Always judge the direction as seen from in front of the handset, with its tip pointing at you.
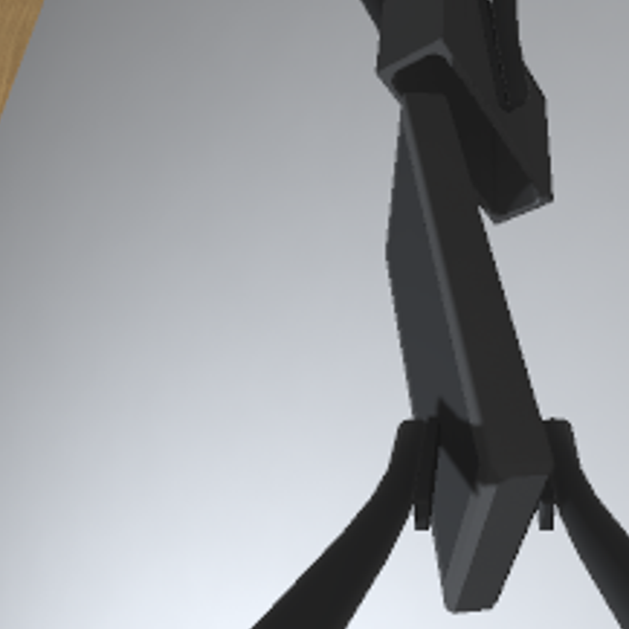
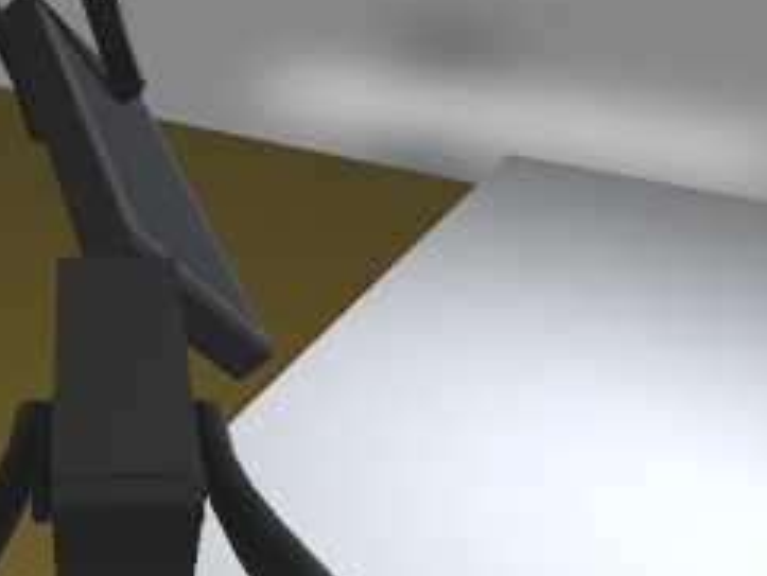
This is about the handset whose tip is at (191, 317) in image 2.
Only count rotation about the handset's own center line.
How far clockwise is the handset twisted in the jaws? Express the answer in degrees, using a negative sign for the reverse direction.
-10.7
